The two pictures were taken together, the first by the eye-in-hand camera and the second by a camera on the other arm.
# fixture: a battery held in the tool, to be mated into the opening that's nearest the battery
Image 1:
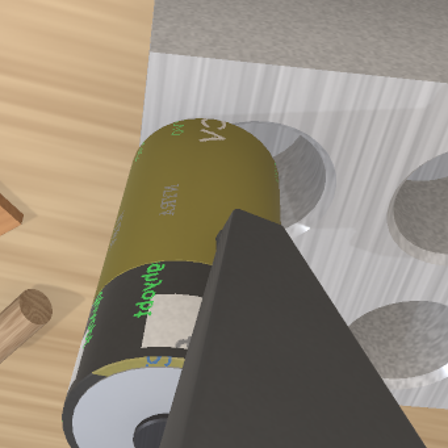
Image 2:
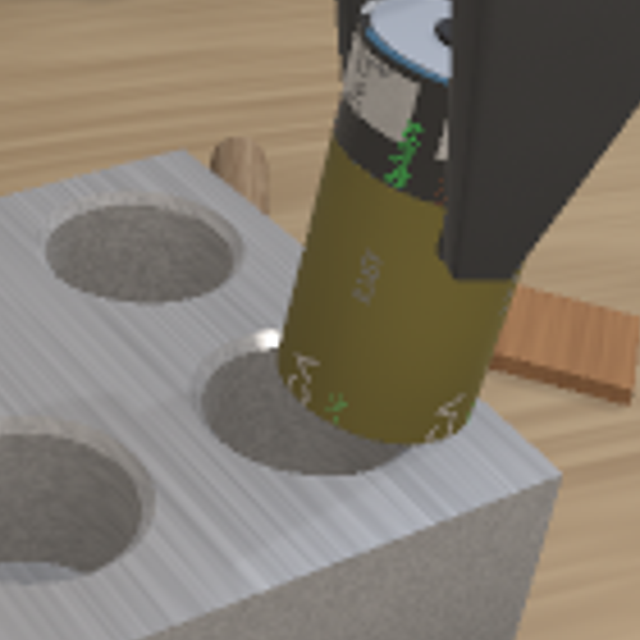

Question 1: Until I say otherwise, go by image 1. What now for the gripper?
Swing the battery's tail end 5° right and 4° away from the camera, pivoting on its tip. Shift the battery 10.7 mm right and 4.9 mm away from the camera. Then push it straight in.

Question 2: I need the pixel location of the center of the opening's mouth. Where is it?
x=252, y=188

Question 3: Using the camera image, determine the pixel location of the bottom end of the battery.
x=204, y=180

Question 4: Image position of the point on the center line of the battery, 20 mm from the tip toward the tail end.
x=196, y=242

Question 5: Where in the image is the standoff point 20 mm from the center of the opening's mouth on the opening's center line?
x=260, y=254

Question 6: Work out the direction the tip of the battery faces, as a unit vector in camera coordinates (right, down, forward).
[0.10, -0.47, 0.88]

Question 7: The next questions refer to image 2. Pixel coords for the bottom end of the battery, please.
x=374, y=380

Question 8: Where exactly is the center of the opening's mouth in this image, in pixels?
x=307, y=399

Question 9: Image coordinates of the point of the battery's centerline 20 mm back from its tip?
x=406, y=278

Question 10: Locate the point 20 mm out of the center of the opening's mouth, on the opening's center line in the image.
x=321, y=295

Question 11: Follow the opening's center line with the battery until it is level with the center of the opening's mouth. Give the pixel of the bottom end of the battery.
x=373, y=389

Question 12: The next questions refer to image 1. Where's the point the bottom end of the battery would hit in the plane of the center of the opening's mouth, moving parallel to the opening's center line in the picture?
x=204, y=175
